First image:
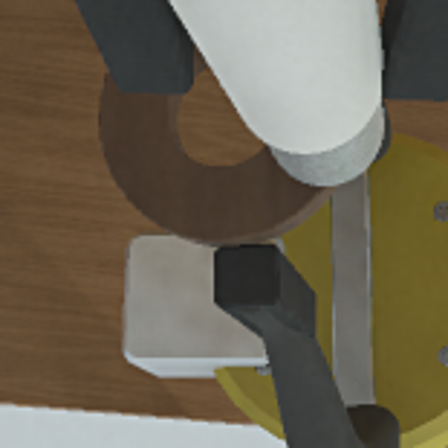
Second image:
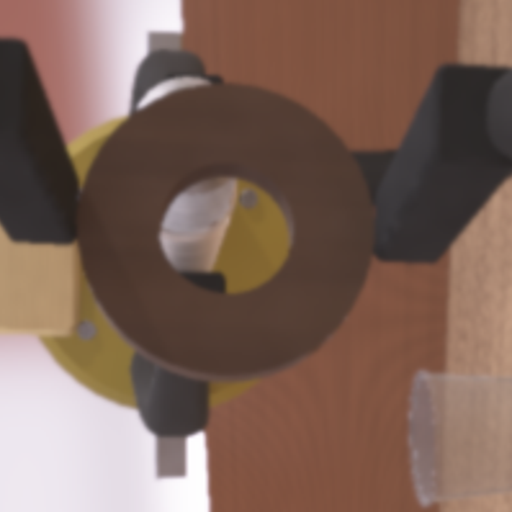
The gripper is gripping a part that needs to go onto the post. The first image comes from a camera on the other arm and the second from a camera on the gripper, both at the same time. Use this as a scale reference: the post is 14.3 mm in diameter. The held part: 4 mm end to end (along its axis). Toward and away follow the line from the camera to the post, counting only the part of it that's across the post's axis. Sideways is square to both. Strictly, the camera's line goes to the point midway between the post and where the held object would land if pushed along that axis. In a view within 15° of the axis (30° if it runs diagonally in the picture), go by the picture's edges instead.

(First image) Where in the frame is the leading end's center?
(223, 106)

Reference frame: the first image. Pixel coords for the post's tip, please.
(327, 131)

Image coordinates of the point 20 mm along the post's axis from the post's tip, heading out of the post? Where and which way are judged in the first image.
(339, 166)

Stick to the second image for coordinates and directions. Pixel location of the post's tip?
(190, 131)

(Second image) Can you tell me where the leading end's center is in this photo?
(225, 240)

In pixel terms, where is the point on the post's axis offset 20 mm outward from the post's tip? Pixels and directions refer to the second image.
(200, 64)

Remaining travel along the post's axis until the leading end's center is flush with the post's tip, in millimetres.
2.3 mm

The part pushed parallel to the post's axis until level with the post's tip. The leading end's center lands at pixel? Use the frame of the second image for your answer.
(223, 244)

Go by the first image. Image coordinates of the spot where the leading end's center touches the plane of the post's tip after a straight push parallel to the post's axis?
(220, 101)

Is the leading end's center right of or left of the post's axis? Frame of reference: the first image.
Left

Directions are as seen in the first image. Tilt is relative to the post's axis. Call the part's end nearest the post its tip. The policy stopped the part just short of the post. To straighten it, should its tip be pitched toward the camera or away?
Its tip should be pitched toward the camera.

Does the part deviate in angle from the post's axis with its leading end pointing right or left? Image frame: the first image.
Left

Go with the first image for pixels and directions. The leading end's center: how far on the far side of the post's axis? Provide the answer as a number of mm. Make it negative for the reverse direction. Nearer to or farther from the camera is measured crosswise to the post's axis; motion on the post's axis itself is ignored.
9.9

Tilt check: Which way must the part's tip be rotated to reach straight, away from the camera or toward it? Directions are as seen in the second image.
The tip must be rotated 5° away from the camera.

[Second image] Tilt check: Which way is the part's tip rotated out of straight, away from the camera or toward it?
The tip is rotated 5° toward the camera.
